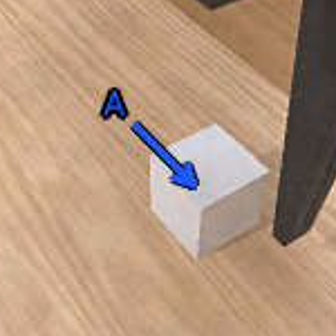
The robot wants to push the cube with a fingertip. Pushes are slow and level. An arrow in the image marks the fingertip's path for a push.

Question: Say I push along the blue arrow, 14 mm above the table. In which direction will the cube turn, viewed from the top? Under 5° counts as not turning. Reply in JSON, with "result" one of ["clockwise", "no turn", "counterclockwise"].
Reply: {"result": "no turn"}
